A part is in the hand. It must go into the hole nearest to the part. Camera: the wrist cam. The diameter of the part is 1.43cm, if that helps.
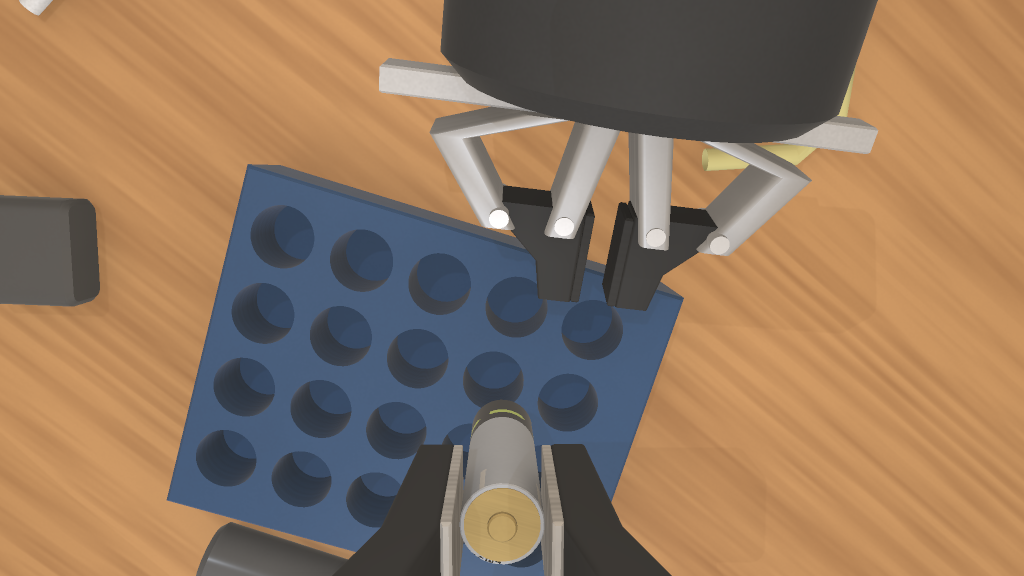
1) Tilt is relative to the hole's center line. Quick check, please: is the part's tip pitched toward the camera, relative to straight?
No
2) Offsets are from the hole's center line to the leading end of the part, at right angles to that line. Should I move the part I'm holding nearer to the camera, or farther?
I should move it nearer.
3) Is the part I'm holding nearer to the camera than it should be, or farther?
It's farther than it should be.
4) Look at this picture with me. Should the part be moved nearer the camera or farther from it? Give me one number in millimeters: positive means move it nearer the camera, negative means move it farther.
+3.4 mm
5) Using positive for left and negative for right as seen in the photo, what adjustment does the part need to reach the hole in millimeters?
+2.5 mm
